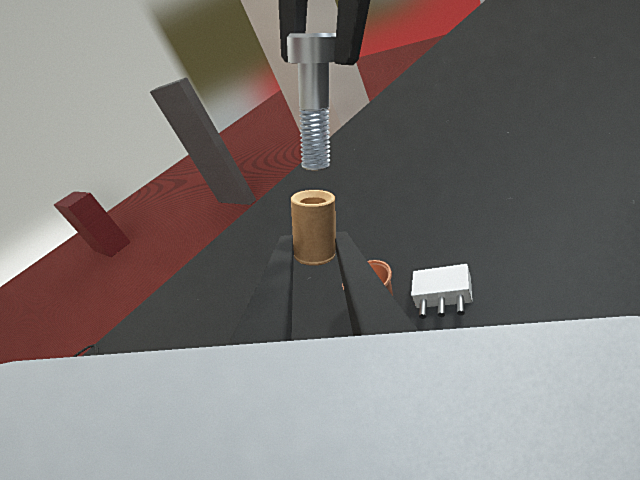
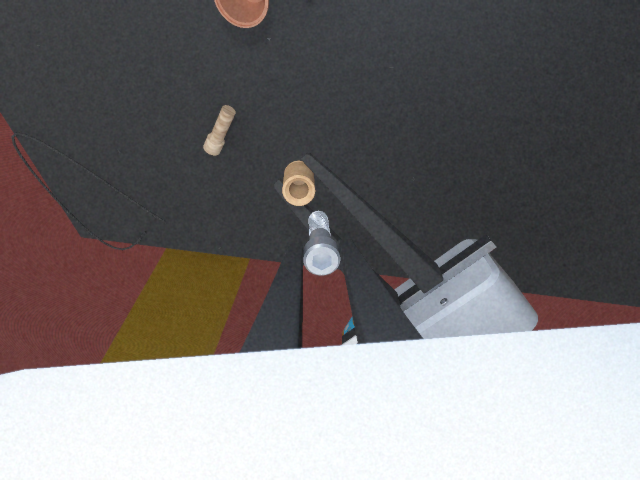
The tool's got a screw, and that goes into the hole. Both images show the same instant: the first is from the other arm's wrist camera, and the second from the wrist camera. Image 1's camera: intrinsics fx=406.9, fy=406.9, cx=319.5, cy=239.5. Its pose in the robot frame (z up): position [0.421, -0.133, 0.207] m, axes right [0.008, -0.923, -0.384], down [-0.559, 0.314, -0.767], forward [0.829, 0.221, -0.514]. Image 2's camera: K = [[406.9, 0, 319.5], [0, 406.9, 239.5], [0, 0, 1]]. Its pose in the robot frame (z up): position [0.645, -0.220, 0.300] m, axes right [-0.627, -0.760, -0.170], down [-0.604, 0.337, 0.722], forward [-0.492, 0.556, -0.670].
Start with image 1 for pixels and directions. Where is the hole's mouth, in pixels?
(312, 197)

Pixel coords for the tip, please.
(315, 166)

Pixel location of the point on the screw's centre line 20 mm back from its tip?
(314, 106)

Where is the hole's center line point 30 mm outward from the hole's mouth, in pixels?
(310, 118)

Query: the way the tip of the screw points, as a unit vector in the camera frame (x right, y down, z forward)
[0.02, 0.89, 0.45]

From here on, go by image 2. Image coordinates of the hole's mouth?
(298, 191)

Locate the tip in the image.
(318, 219)

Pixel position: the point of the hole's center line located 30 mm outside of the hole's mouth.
(298, 214)

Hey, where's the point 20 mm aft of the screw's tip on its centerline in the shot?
(319, 237)

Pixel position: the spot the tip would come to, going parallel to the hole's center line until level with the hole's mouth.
(317, 206)

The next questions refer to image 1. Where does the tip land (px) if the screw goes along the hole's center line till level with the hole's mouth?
(316, 210)

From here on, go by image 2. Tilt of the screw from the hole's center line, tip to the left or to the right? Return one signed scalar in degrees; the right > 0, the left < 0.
0

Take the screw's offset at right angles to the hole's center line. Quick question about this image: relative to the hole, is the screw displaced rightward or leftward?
It's displaced rightward.

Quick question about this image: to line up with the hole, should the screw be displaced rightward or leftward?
It should be displaced leftward.

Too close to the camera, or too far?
Too far.

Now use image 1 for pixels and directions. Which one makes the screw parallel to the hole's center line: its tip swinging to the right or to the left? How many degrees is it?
0 degrees
